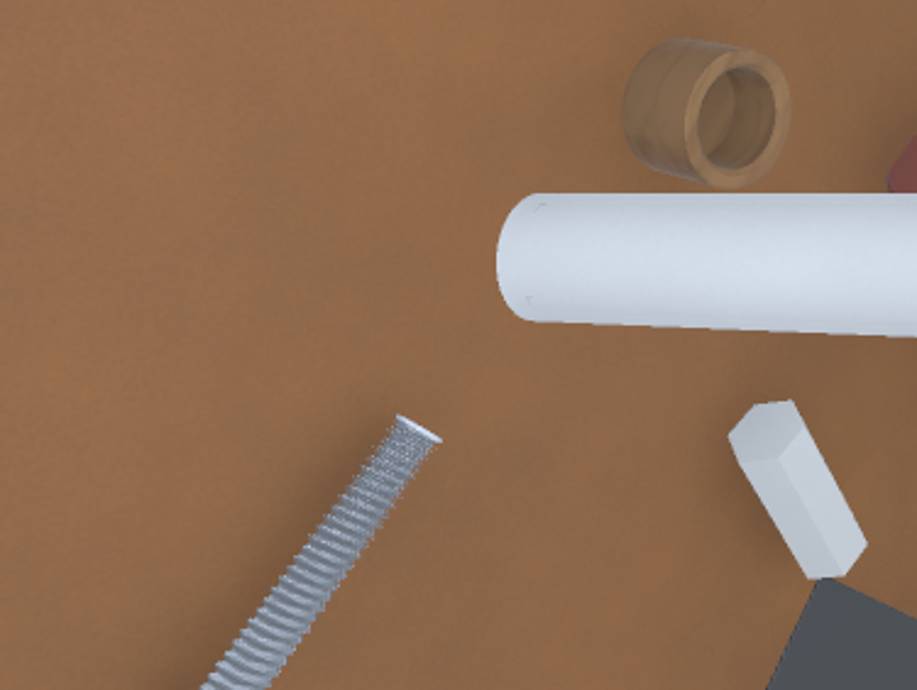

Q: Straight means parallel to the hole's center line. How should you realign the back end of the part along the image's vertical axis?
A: Tilt it down

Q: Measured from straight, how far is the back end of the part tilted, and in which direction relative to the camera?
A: 15°, away from the camera

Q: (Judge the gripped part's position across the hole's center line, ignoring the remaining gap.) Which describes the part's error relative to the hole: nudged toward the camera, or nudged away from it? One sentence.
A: It's nudged toward the camera.

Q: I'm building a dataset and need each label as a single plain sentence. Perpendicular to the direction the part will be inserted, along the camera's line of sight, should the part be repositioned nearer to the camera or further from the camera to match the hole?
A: It should be repositioned further from the camera.
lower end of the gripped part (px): (539, 256)
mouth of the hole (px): (741, 119)
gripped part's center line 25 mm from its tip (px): (695, 260)
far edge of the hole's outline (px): (776, 132)
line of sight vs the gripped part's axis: 52°
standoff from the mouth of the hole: 10 mm
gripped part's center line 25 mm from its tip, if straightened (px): (654, 299)
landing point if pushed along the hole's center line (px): (500, 242)
